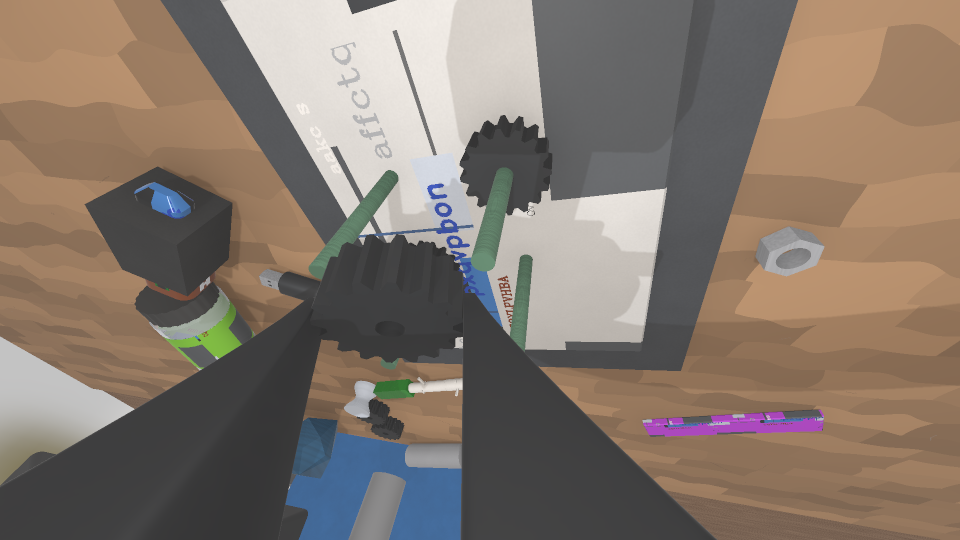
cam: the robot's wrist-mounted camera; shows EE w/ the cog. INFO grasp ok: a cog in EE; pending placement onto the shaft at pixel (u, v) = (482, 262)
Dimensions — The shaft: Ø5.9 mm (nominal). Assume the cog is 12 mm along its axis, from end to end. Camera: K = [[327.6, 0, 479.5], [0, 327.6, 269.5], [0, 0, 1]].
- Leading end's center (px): (397,283)
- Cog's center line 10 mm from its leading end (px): (391,319)
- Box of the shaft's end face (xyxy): [470, 252, 495, 271]
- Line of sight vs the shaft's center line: 43 degrees
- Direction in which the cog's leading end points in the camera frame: [-0.03, -0.75, 0.66]
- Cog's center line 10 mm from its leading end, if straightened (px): (381,316)
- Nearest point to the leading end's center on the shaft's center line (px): (476,286)
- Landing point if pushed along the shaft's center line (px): (409,260)

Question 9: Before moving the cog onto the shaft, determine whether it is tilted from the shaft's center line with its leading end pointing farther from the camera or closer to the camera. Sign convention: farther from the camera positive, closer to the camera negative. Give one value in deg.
-1

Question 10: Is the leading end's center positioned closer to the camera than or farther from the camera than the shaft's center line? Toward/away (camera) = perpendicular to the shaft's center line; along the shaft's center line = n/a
Farther

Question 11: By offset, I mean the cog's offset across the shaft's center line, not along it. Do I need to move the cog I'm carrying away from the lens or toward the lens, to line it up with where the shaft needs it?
I need to move it toward the lens.
